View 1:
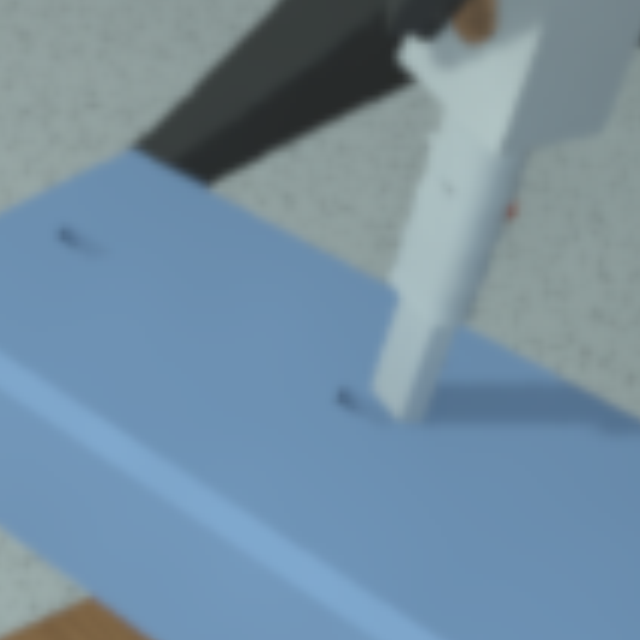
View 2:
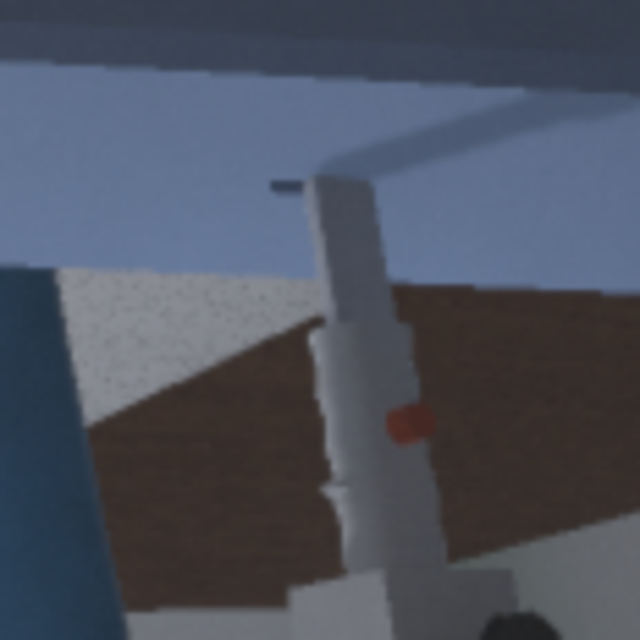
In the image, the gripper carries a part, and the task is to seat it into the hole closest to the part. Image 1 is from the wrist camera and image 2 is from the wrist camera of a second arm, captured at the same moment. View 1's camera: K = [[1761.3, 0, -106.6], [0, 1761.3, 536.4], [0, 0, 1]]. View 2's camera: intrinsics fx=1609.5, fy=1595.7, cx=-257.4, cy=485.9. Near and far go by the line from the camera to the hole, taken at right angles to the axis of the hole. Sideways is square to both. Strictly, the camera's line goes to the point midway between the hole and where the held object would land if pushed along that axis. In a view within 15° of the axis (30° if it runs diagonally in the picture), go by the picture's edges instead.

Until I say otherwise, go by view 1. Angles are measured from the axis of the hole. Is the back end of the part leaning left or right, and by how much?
Right, 4°

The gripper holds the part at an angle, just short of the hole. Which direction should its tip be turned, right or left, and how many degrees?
Right, 4 degrees

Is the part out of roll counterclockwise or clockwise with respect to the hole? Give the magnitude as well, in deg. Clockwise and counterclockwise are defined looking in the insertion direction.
Hard to tell from this view: somewhere between 31 degrees clockwise and 3 degrees counterclockwise. I'd look again from closer, or from another side.

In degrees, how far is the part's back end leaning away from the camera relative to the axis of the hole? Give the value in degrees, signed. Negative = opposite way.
-5

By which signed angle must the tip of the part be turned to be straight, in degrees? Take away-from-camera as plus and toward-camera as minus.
-5°
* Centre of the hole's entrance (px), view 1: (365,408)
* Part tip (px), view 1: (394,401)
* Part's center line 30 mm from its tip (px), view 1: (510,63)
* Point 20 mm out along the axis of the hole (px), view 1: (419,181)
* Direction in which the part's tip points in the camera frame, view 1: [-0.03, 0.66, 0.75]
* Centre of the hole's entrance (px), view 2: (305,187)
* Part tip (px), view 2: (334,182)
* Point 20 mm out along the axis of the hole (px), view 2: (328,463)
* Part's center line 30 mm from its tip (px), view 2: (405,616)
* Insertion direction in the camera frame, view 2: [0.01, -0.97, 0.25]
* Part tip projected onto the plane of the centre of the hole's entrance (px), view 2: (333,176)
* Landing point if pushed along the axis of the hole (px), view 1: (393,406)

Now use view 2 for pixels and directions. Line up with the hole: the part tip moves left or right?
Left
